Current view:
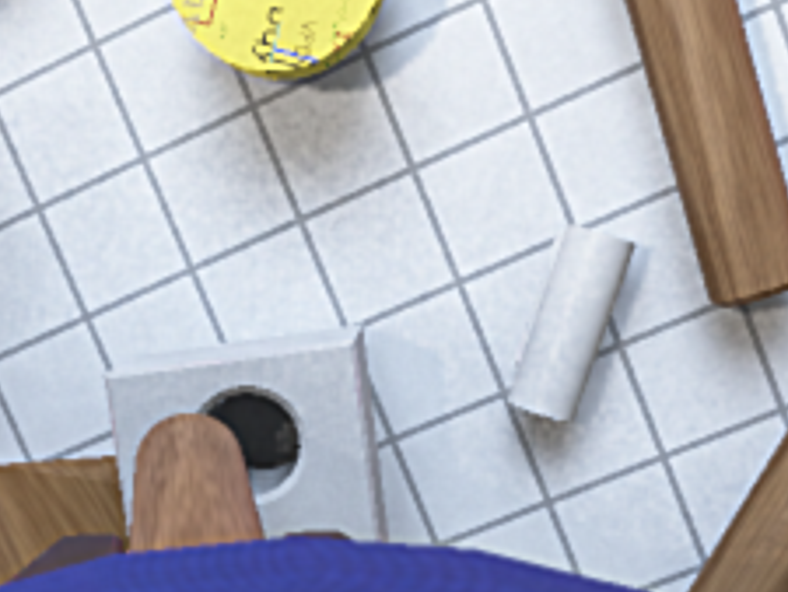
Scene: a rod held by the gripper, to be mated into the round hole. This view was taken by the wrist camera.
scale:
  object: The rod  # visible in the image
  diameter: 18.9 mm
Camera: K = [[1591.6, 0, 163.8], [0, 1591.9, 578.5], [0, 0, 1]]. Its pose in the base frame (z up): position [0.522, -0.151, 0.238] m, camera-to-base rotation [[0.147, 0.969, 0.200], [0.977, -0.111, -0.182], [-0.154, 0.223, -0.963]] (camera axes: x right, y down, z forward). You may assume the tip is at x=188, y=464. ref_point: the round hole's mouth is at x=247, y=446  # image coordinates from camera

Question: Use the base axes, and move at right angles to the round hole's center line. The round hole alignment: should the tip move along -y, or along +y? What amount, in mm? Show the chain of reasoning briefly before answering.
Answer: Move right ≈ 7.8 mm, along [0.15, 0.99, 0.00]
Move down in the image ≈ -0.2 mm, along [0.99, -0.15, 0.00]
y: 7.8 × 0.99 + -0.2 × -0.15 = 7.8 mm
Answer: +y, 7.8 mm
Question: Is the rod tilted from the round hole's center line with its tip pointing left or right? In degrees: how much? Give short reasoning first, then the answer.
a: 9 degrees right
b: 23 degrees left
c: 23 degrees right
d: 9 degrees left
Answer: Tip at x=188, y=464
50 mm back along its center line: x=195, y=531
If it were straight, that would be at x=140, y=518
The difference has a component of 54.8 px right
At about 6.88 px/mm, that's 54.8 / 6.88 = 8.0 mm
Its back end leans asin(8.0 / 50) = 9° that way, so its tip points left
Answer: d
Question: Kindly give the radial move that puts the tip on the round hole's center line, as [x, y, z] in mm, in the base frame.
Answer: [1.0, 7.7, 0.0]
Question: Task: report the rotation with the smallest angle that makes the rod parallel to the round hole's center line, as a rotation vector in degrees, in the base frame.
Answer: [9, -3, 0]
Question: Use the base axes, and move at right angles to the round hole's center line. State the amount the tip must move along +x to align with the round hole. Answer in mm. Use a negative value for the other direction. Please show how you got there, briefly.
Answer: Move right ≈ 7.8 mm, along [0.15, 0.99, 0.00]
Move down in the image ≈ -0.2 mm, along [0.99, -0.15, 0.00]
x: 7.8 × 0.15 + -0.2 × 0.99 = 1.0 mm
Answer: 1.0
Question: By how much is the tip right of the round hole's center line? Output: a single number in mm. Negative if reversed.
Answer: -7.8
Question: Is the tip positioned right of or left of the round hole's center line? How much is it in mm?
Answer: Left, 7.8 mm
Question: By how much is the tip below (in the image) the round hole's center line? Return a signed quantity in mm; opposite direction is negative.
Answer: 0.2
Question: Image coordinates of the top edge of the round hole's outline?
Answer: x=247, y=393
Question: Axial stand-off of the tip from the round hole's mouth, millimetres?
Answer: Can't tell exactly from nearly end-on: about 0 to 26 mm. A side view would settle it.
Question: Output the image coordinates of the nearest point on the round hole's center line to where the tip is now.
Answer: x=233, y=464
